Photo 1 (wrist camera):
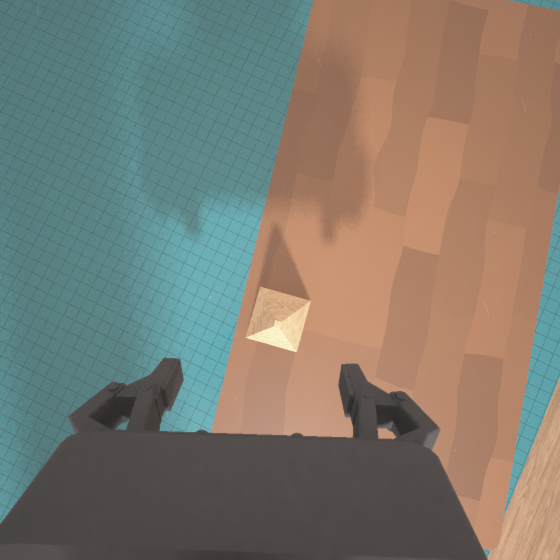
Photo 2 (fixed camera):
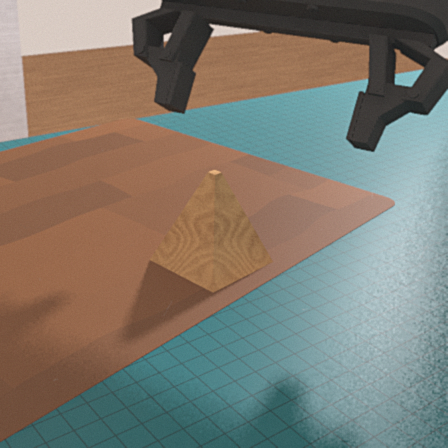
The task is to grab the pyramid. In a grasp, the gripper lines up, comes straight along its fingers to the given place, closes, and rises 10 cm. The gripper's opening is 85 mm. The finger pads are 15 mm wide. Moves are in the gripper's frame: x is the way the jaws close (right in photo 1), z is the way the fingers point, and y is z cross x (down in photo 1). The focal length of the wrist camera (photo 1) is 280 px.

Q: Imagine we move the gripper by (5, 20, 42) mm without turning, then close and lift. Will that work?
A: No.

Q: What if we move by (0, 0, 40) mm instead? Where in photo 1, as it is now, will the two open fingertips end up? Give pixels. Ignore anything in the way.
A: (202, 325) and (329, 329)

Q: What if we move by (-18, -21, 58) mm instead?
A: (180, 284) and (302, 288)

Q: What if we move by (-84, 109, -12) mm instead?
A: (74, 499) and (199, 503)

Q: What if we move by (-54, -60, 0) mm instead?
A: (45, 263) and (234, 269)

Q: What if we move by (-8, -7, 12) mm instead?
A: (173, 343) and (323, 348)

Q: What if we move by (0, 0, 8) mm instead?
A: (187, 359) and (337, 363)

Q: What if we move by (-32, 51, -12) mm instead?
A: (132, 449) and (277, 454)
